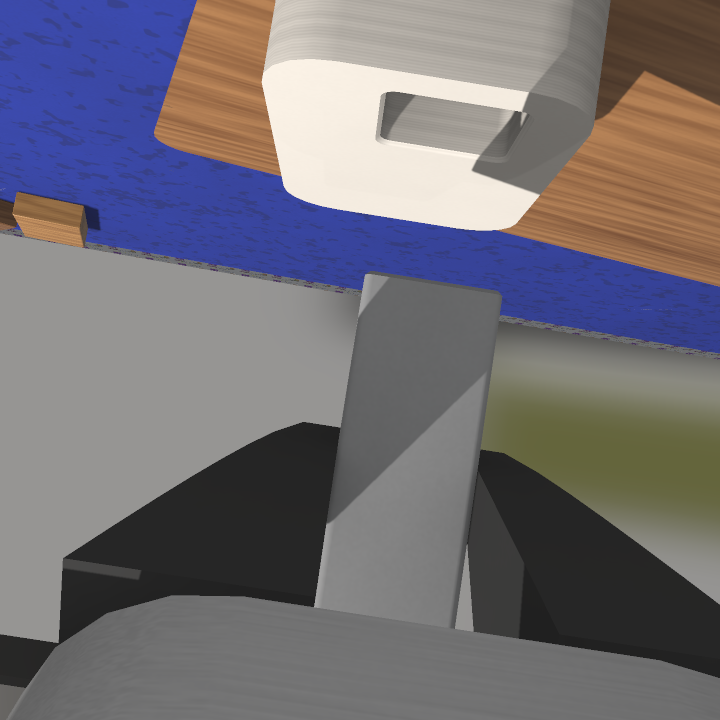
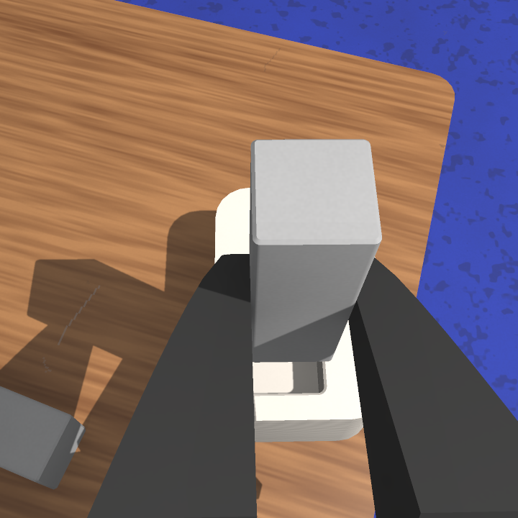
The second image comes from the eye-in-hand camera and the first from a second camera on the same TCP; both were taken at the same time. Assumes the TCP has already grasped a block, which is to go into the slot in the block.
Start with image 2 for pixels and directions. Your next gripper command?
It's lined up and straight, so push it straight in.
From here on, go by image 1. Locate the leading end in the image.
(427, 291)
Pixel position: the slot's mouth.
(449, 130)
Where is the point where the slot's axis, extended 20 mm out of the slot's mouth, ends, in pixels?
(432, 245)
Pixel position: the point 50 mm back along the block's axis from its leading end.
(381, 596)
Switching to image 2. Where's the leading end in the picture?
(289, 323)
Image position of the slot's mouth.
(284, 355)
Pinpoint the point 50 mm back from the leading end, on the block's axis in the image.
(306, 231)
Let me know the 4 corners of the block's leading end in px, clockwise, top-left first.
(251, 289), (324, 288), (329, 359), (252, 360)
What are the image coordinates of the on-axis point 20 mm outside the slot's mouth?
(289, 333)
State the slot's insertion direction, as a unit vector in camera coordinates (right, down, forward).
[-0.02, 0.45, 0.89]
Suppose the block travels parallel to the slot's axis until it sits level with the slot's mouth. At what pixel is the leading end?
(283, 355)
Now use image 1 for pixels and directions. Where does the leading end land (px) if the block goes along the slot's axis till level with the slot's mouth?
(452, 130)
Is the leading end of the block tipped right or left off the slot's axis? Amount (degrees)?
0°
